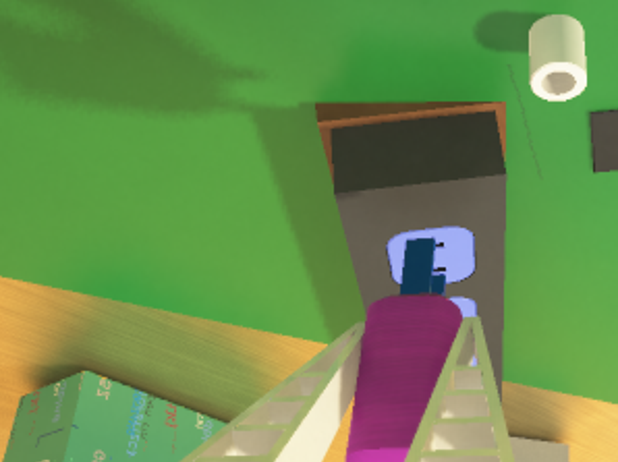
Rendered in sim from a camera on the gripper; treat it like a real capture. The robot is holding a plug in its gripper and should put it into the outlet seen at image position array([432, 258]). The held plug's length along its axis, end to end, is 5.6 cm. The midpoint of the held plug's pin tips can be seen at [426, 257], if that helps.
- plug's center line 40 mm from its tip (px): [410, 414]
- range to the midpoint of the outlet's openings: 24.8 cm
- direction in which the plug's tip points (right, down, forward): [0.05, -0.79, 0.61]
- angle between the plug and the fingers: 33°
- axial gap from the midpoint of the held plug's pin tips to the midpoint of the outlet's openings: 22.9 mm
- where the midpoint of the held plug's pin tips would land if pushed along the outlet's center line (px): [417, 175]
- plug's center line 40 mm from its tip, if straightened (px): [446, 425]
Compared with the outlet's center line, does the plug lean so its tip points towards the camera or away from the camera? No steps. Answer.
away
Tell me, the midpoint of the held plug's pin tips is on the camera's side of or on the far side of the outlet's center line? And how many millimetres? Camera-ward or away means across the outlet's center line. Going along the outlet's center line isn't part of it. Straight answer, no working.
camera's side, 38.0 mm
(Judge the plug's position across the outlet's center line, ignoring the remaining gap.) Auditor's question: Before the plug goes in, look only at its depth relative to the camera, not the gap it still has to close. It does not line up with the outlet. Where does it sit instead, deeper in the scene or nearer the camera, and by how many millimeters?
Nearer the camera, 38.0 mm
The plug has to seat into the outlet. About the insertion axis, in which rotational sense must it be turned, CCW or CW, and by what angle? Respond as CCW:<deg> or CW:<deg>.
CW:7
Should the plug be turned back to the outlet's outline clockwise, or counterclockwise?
clockwise
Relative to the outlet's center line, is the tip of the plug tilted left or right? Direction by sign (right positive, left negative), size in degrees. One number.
+10
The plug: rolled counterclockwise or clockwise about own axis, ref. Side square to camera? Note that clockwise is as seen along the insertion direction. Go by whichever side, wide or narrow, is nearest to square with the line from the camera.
counterclockwise
